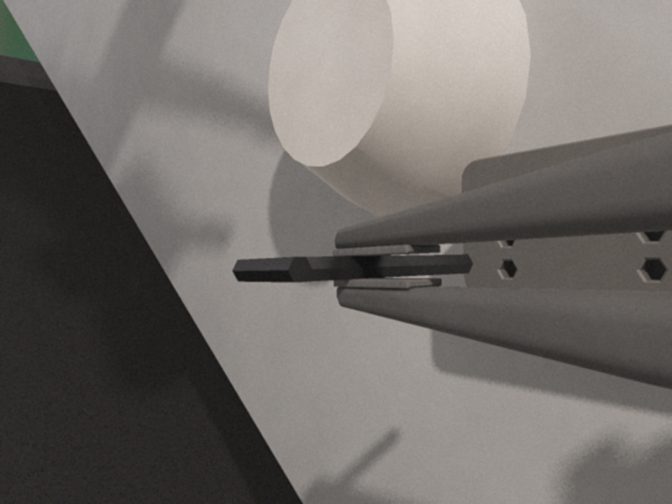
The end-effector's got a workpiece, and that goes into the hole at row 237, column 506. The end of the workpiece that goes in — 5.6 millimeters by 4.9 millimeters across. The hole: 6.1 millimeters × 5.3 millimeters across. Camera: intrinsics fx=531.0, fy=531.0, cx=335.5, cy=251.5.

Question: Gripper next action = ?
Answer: Shift the workpiece 0.7 cm toward the top of the picture and 0.9 cm further from the camera. Then slide it straight in.
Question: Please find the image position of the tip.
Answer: [464, 263]
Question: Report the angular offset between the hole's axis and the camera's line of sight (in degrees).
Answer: 31.8°
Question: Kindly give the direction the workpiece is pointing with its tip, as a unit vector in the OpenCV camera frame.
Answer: [0.77, -0.01, 0.63]
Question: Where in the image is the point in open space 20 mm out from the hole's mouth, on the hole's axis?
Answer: [467, 237]
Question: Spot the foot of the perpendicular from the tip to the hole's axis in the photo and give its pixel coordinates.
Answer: [435, 238]
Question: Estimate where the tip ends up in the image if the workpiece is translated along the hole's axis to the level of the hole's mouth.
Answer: [534, 260]
